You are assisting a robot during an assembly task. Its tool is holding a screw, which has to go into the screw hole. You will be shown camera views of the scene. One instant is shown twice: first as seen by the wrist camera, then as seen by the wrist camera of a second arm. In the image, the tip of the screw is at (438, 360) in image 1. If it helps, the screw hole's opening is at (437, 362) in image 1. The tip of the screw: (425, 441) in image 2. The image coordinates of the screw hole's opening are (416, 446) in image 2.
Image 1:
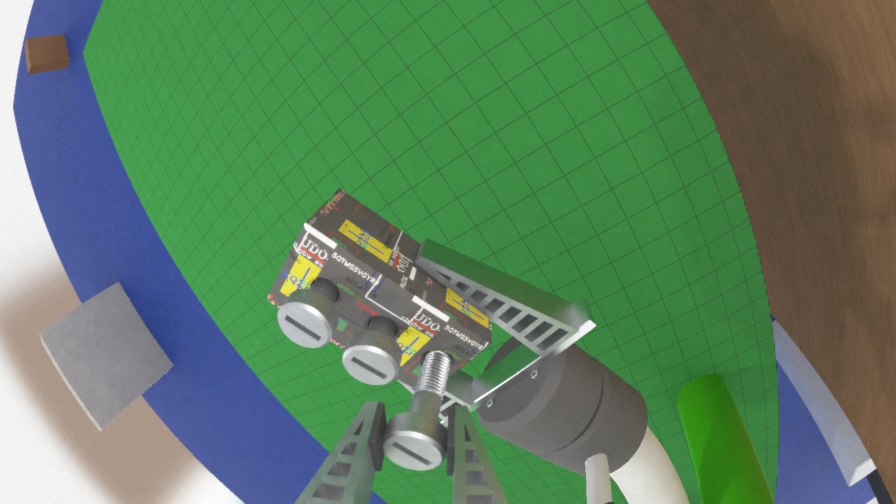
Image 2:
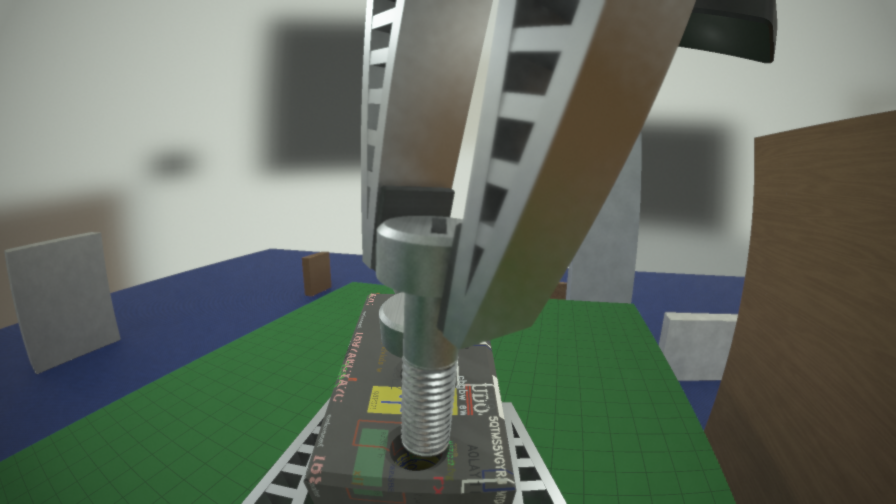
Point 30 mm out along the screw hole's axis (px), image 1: (429, 415)
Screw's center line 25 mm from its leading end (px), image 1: (427, 398)
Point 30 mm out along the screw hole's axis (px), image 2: (410, 353)
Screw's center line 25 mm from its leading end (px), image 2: (430, 357)
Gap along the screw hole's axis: 0.9 mm
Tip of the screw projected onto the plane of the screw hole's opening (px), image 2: (425, 443)
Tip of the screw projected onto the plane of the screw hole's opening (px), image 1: (438, 358)
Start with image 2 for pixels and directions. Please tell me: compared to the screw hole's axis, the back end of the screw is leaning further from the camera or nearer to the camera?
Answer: Further
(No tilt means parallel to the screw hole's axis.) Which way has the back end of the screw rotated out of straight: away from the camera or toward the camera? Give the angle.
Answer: Away from the camera, 7.1°
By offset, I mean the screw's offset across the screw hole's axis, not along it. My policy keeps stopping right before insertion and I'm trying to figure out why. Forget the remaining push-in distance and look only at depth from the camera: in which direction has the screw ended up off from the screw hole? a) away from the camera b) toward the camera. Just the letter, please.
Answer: a
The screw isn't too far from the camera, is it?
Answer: Yes, it is.
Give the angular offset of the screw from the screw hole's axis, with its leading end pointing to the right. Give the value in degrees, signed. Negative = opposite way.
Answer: -4.0
